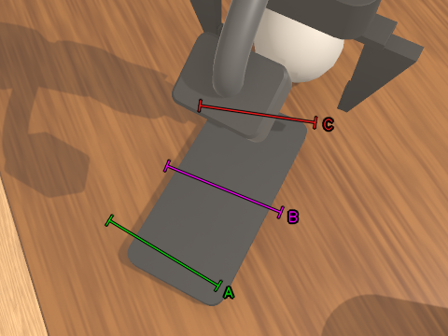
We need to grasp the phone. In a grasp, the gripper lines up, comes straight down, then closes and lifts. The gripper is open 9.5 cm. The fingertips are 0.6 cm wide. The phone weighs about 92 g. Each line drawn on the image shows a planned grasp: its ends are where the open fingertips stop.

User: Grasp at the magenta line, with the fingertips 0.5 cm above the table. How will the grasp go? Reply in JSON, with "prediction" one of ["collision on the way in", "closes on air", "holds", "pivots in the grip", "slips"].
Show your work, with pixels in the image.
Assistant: Open fingertips: (166, 165) and (280, 212)
Way in: clear.
The fingers overlap it by 0.4 cm from their tips.
Width at the pads: 7.6 cm
Once gripped, the pads press on it head-on.
Weight: about 92 g
Center of mass: (222, 190), 0.3 cm horizontally from the middle of where it's gripped
The pads can hold that.
Answer: {"prediction": "holds"}
